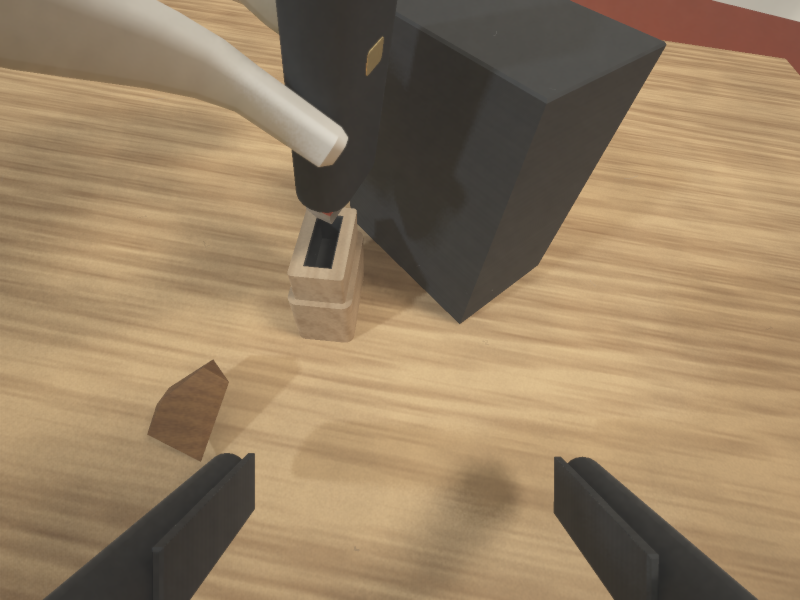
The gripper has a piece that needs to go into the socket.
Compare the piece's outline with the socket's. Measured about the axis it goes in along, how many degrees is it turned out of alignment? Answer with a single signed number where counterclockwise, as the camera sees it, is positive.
-18 degrees

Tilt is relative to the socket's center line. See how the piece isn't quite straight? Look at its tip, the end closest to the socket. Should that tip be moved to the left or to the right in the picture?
Right

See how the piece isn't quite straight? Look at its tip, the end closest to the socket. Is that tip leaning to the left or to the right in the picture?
Left

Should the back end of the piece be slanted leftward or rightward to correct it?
It should be slanted leftward.

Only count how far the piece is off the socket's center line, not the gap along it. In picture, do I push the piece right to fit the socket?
No

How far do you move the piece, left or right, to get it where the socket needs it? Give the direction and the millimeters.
5 mm left

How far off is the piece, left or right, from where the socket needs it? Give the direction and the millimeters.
5 mm right

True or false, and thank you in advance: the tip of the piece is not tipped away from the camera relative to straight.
False

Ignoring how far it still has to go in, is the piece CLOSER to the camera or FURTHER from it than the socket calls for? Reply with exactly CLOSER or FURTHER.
FURTHER

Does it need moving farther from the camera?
No.

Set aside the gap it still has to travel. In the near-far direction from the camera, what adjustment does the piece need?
Move it nearer the camera.

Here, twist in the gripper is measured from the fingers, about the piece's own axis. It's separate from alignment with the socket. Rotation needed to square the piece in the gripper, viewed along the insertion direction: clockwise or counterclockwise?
Counterclockwise

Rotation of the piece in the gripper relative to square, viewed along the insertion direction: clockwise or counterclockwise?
Clockwise
